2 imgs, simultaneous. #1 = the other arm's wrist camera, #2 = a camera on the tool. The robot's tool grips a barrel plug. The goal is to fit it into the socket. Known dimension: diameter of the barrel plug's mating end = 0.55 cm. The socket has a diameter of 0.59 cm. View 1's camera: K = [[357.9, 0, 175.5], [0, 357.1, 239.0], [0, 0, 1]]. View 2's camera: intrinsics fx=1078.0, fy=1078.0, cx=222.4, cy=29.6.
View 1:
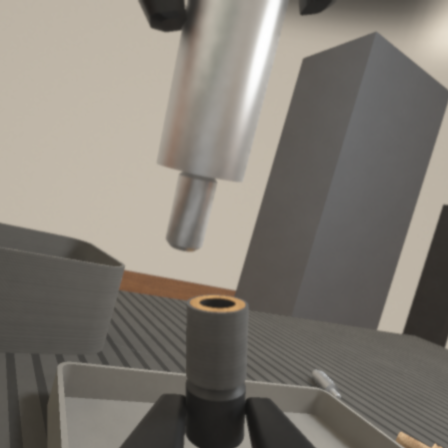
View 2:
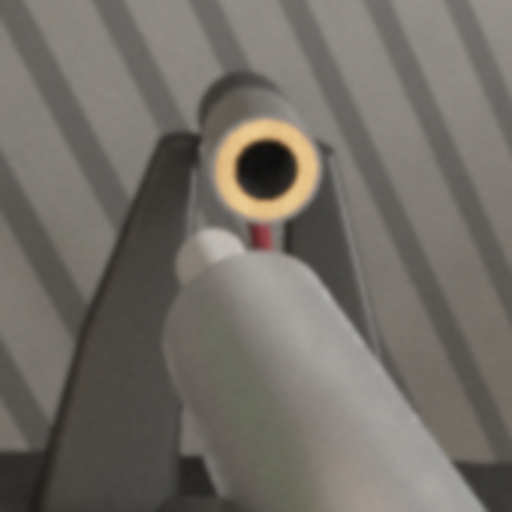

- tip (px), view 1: (182, 247)
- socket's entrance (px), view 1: (217, 303)
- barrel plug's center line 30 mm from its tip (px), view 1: (233, 20)
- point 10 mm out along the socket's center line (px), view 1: (218, 241)
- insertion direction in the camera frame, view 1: [-0.01, 0.99, 0.12]
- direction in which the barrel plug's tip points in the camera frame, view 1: [-0.20, 0.95, 0.25]
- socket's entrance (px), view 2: (266, 169)
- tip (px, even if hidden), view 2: (207, 256)
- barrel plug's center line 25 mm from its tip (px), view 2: (316, 456)
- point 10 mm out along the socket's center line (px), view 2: (280, 203)
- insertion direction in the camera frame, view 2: [-0.07, -0.14, 0.99]
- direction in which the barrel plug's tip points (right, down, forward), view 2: [-0.27, -0.27, 0.93]
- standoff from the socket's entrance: 9.7 mm
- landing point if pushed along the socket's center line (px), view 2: (200, 218)
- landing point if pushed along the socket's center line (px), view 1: (181, 311)
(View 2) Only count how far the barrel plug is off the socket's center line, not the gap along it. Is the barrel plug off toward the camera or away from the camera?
away from the camera
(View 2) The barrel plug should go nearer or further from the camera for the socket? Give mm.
Nearer, 2.6 mm.
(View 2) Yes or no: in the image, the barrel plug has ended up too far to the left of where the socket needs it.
Yes
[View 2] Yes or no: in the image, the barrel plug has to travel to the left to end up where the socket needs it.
No
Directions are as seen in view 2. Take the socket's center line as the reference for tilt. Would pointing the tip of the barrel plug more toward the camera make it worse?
Yes
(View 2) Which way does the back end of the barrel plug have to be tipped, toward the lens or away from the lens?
Toward the lens
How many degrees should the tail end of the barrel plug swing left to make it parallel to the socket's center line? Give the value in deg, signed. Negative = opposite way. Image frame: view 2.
9
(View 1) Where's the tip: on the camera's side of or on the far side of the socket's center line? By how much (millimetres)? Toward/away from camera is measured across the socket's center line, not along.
camera's side, 4.8 mm
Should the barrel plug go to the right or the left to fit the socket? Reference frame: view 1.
It should go to the right.
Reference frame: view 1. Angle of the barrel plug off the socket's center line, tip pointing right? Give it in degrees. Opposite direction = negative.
-12
